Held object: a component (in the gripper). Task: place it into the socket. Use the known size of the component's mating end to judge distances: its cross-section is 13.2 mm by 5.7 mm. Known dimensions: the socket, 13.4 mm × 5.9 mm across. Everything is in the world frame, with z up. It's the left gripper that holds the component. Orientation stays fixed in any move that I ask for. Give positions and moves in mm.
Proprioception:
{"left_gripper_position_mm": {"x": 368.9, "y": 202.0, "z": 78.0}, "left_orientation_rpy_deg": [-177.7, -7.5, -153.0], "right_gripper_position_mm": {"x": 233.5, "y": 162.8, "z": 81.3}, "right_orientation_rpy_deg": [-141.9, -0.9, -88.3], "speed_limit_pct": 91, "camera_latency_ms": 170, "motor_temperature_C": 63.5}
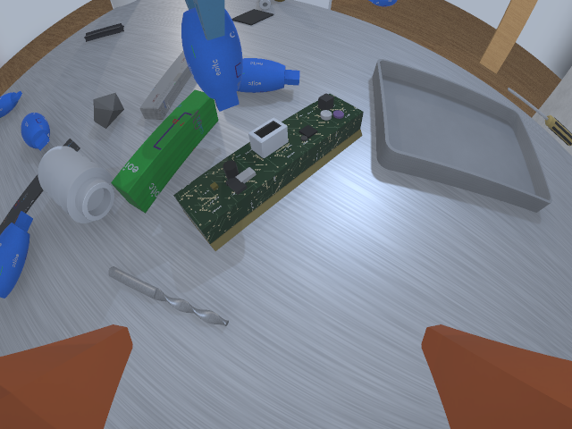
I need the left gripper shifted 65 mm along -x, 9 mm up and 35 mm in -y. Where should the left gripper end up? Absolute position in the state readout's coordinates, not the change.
{"x": 303.9, "y": 167.0, "z": 87.0}
